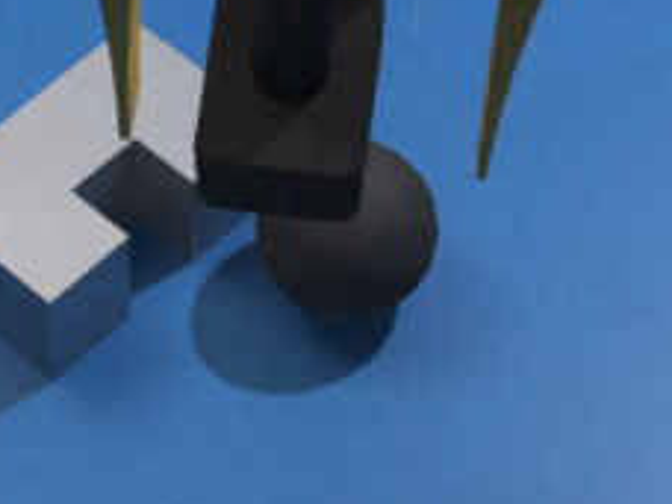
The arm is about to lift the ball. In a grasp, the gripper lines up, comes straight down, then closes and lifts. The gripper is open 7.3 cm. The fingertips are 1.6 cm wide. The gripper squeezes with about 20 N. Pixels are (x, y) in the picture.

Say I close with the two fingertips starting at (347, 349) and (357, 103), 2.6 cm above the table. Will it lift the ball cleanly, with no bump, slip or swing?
Yes.
